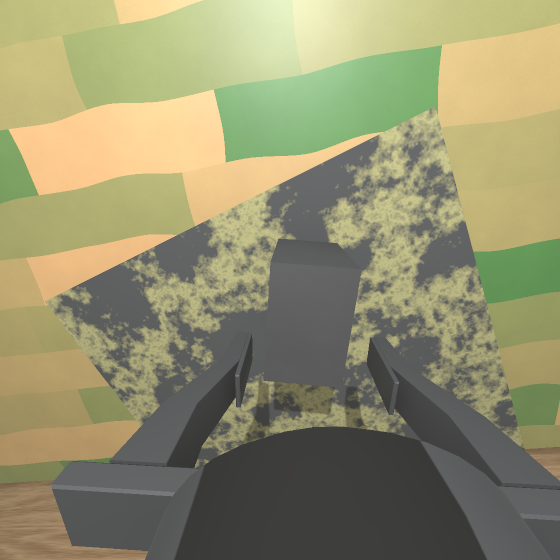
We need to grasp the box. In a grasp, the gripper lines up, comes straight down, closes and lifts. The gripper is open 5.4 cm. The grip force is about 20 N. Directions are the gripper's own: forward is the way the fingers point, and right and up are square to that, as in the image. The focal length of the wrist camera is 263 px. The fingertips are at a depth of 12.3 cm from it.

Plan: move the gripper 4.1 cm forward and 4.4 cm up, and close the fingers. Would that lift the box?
No.

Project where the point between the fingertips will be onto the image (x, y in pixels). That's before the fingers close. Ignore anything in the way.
[308, 240]
